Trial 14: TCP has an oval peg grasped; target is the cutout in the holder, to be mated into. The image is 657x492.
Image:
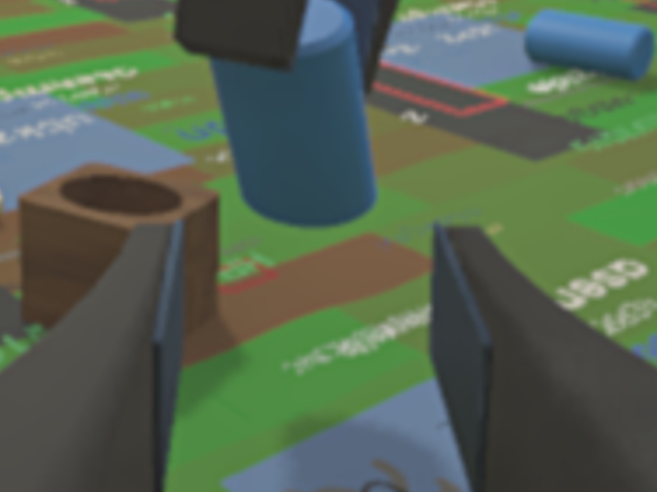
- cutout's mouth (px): (120, 194)
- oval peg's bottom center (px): (308, 196)
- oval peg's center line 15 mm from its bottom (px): (294, 123)
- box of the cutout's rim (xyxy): [58, 174, 183, 216]
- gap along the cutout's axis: 6.5 mm
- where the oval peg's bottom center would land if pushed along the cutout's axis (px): (306, 233)
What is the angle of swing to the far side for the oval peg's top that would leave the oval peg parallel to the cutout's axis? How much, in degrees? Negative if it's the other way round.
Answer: +20
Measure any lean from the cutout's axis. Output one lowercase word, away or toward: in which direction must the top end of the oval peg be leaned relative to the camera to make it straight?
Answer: away
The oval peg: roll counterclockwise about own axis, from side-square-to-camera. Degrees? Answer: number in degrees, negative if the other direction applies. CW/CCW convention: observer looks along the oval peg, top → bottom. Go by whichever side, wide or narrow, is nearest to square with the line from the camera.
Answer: -33
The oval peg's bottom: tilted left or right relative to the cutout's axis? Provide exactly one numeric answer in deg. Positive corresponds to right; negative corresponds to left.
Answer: +12
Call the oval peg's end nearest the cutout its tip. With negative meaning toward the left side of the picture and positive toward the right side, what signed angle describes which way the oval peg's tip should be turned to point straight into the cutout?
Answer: -12°
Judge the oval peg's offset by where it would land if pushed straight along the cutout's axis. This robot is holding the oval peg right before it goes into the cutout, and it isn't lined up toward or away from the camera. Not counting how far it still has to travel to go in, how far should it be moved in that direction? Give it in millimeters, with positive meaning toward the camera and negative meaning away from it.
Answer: -15.6 mm
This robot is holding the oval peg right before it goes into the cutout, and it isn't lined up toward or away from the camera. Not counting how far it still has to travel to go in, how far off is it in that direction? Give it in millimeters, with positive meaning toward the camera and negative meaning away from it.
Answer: +15.6 mm
